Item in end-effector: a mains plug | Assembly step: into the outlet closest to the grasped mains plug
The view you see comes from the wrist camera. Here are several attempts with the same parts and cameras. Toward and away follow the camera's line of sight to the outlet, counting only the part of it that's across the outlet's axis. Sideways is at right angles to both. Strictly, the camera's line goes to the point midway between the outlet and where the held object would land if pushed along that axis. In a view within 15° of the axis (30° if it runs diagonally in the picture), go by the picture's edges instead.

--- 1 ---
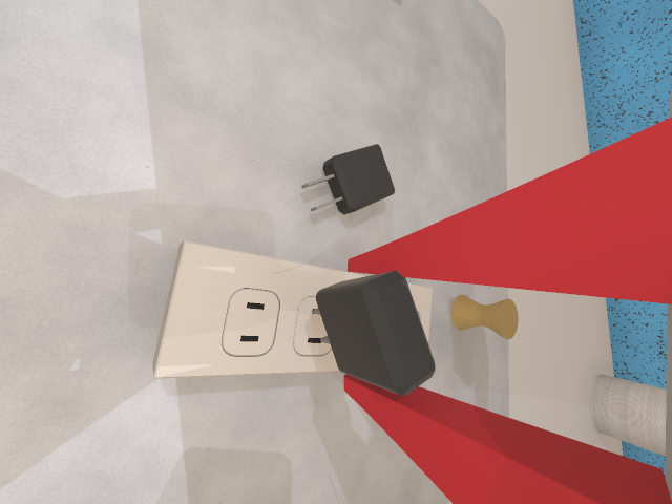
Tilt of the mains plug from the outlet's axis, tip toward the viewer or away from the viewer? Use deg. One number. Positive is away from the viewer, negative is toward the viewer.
8
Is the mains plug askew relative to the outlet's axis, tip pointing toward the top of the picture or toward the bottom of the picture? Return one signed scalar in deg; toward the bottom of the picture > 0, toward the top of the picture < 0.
5
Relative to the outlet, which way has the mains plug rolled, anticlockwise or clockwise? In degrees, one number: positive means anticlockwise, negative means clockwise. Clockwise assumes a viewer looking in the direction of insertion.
25
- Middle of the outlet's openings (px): x=316, y=326

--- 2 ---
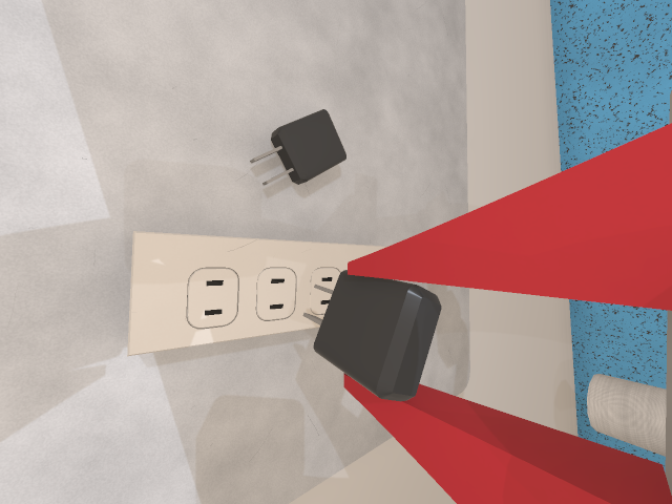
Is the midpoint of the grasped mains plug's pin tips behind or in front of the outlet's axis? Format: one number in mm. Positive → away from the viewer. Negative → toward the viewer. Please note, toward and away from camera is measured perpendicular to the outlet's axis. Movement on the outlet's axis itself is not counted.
5
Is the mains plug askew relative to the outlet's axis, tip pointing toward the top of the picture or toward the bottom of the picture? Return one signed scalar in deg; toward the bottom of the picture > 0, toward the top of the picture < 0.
-3
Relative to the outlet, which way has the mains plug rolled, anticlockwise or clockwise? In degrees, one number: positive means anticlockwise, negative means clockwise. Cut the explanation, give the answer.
-20
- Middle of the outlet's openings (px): x=277, y=293

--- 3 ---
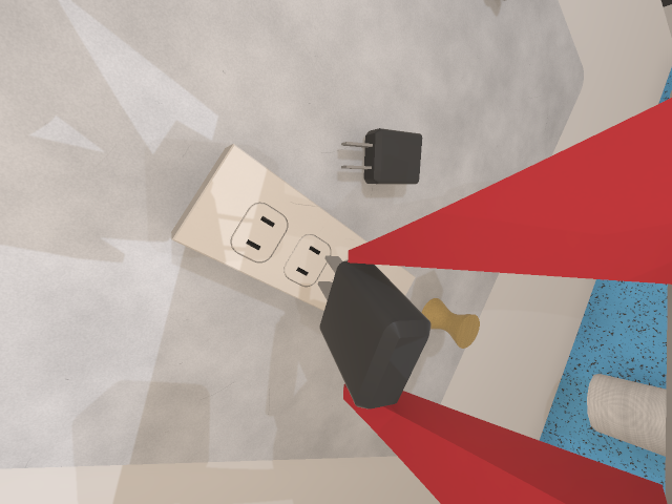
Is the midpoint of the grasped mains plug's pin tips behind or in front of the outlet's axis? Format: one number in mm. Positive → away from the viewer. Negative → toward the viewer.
-4
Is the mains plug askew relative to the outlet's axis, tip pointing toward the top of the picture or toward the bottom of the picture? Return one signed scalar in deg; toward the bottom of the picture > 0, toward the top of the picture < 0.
-16
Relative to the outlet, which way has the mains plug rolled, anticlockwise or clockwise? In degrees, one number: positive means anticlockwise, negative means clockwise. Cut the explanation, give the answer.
25
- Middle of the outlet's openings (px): x=308, y=260

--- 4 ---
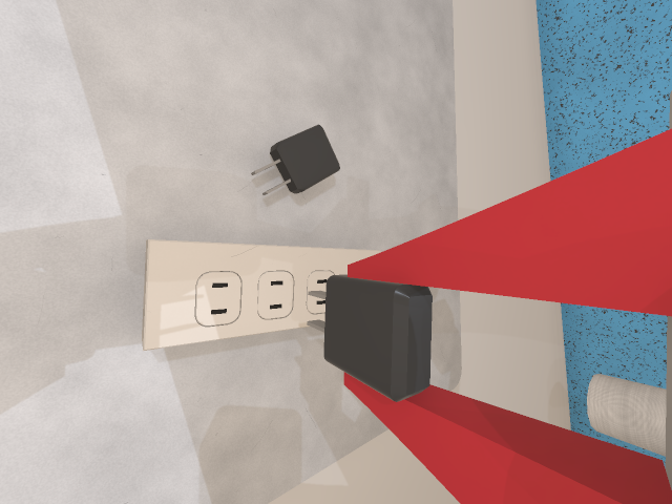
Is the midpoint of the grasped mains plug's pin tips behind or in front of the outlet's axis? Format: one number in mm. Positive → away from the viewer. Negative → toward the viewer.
0
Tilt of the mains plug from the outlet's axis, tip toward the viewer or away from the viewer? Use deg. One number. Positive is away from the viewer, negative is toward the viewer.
0
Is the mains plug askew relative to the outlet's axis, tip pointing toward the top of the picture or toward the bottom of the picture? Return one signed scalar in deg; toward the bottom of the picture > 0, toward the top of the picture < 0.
0
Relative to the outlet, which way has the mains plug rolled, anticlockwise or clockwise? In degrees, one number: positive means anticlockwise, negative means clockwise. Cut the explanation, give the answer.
0
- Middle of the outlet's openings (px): x=276, y=294

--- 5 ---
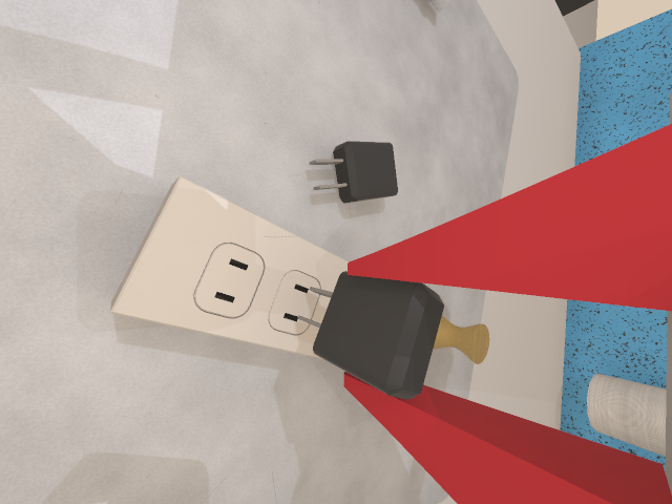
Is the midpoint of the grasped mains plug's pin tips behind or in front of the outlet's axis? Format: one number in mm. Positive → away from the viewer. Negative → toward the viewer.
4
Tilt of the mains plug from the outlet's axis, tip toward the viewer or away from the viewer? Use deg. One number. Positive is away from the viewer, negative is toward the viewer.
-3
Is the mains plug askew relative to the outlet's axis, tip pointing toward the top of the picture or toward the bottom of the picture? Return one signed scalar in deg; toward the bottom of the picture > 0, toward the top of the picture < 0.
0
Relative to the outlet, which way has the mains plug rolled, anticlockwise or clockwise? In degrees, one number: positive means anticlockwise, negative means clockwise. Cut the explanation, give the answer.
-3
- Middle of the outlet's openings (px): x=296, y=302

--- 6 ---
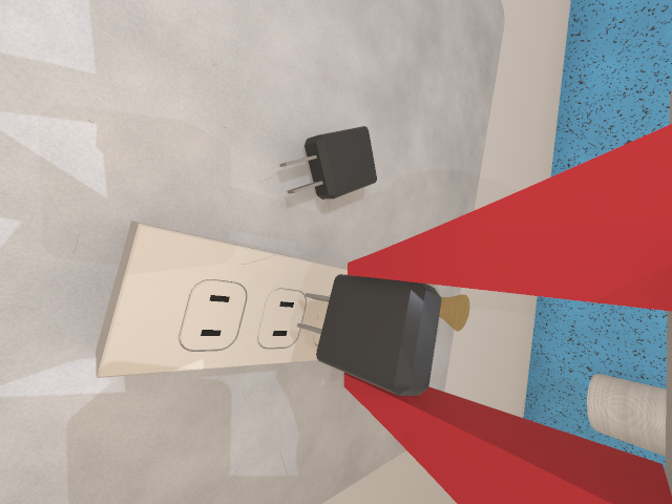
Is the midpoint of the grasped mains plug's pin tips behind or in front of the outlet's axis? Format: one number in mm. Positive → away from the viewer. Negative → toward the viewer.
2
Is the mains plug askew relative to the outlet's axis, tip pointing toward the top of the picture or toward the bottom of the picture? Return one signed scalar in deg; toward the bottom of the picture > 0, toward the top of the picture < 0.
7
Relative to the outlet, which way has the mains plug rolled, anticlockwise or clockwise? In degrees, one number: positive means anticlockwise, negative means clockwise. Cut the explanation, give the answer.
-8
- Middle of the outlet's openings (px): x=283, y=318

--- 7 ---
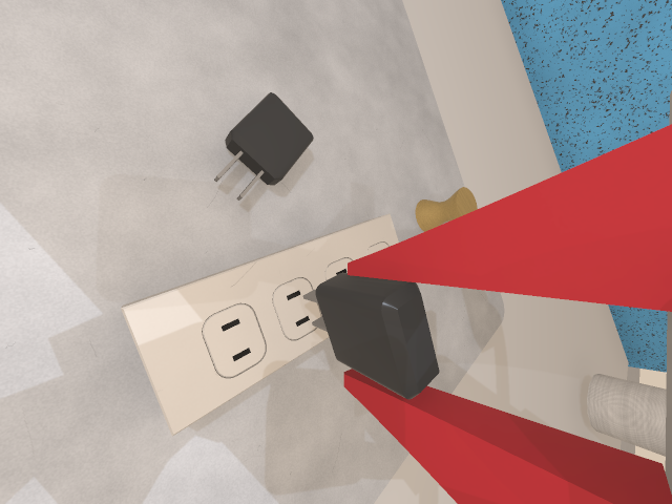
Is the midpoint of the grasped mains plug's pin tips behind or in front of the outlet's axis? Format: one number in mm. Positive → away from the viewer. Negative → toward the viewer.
2
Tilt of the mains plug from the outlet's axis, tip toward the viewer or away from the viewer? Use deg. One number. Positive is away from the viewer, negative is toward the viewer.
-2
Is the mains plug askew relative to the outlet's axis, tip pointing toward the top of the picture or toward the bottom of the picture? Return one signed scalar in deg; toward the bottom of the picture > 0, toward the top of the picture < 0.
-7
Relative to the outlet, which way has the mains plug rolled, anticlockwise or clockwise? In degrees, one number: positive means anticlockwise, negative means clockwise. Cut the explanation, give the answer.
3
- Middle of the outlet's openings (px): x=298, y=308
